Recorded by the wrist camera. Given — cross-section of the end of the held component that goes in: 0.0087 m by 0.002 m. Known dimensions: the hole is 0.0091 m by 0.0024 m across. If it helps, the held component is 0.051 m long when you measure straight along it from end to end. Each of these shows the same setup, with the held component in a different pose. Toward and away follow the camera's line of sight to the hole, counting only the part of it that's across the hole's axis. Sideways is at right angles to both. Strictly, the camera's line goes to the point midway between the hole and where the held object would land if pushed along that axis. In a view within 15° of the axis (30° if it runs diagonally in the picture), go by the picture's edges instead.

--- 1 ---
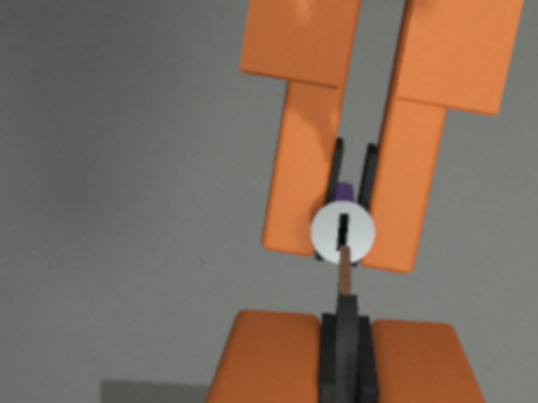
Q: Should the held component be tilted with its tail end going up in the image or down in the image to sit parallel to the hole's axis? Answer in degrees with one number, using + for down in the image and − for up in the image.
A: -6
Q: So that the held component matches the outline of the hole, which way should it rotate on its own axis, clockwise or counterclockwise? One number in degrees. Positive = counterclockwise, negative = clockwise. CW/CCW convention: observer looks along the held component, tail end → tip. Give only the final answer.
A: -1
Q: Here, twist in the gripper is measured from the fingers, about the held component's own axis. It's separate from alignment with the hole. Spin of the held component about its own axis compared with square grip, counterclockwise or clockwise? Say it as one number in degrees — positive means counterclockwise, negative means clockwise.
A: 0
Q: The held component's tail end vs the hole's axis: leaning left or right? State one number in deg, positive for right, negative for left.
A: -1
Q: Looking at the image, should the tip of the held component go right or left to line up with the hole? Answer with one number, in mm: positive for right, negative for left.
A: 0

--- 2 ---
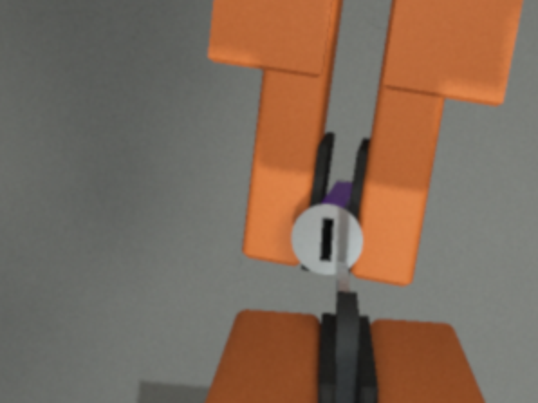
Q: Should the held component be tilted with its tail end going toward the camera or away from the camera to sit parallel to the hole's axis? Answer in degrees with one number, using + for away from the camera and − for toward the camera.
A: 4
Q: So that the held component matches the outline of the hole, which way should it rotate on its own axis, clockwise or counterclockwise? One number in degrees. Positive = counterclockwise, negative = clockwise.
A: 0
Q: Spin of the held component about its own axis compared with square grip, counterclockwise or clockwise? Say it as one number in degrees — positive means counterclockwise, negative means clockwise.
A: 0
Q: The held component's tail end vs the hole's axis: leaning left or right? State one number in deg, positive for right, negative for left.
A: 6
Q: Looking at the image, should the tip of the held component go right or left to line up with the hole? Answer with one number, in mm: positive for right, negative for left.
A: -6

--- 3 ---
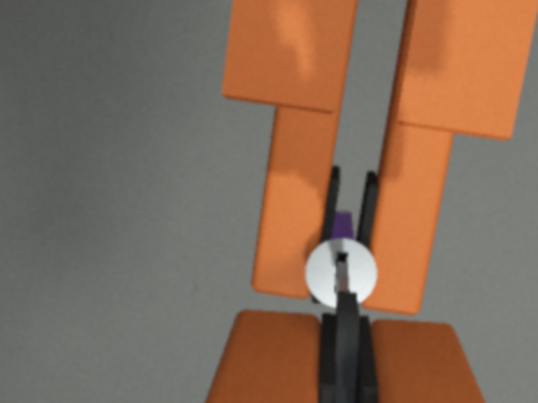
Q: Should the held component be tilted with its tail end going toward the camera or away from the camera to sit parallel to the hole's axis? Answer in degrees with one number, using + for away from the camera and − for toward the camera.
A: 0
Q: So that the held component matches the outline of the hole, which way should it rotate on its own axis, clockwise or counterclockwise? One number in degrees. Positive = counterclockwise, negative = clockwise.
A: 0
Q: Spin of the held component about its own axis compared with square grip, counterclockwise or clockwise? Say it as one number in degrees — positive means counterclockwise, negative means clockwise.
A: 0
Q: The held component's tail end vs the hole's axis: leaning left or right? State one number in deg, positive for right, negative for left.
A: 0
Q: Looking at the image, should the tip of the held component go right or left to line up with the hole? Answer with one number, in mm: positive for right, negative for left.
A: 0

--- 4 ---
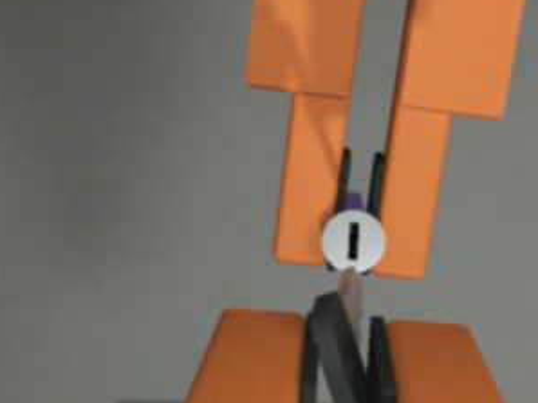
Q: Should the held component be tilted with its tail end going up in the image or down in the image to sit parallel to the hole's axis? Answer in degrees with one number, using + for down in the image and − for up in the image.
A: 0
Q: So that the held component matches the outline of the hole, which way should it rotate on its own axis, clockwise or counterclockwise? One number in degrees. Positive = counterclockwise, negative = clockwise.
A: -21
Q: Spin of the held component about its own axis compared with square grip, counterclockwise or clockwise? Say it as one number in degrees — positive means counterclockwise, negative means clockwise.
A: 22
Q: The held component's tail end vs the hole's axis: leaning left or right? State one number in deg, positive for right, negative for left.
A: -5
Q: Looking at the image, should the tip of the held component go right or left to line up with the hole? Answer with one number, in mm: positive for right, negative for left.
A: 0
